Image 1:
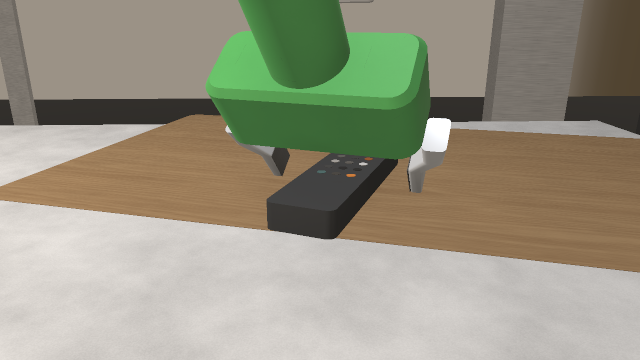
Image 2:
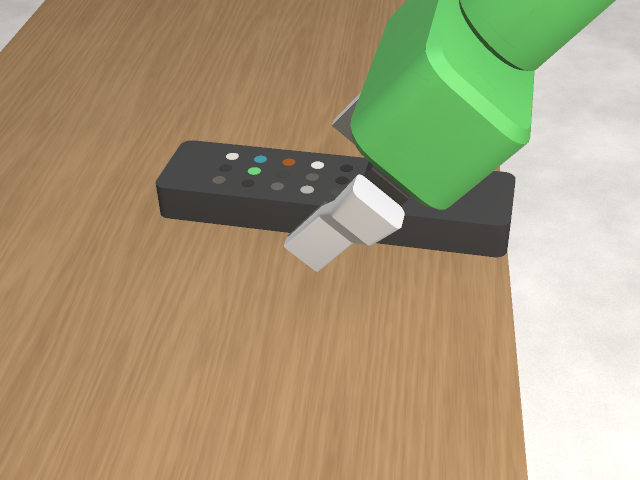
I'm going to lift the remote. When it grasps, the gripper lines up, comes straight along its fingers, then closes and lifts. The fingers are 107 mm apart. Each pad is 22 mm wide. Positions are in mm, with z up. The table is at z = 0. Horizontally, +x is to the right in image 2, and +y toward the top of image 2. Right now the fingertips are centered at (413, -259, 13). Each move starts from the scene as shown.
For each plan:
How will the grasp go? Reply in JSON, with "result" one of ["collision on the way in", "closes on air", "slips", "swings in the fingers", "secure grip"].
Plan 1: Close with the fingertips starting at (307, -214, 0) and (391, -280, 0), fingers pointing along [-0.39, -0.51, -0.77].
{"result": "collision on the way in"}
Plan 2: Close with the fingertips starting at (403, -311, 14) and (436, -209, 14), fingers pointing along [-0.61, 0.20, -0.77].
{"result": "secure grip"}
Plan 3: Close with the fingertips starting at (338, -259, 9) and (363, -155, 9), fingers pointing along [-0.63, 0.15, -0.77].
{"result": "collision on the way in"}
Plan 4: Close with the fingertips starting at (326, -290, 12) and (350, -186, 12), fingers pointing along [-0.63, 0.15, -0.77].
{"result": "secure grip"}
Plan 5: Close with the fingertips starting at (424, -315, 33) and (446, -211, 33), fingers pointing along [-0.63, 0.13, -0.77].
{"result": "closes on air"}
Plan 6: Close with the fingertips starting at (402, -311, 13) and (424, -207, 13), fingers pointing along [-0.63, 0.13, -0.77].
{"result": "secure grip"}
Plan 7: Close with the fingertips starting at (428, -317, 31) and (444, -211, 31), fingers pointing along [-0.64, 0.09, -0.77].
{"result": "closes on air"}
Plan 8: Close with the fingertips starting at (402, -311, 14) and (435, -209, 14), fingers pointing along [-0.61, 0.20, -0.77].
{"result": "secure grip"}
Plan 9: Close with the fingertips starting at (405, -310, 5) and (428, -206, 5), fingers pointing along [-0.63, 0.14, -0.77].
{"result": "collision on the way in"}
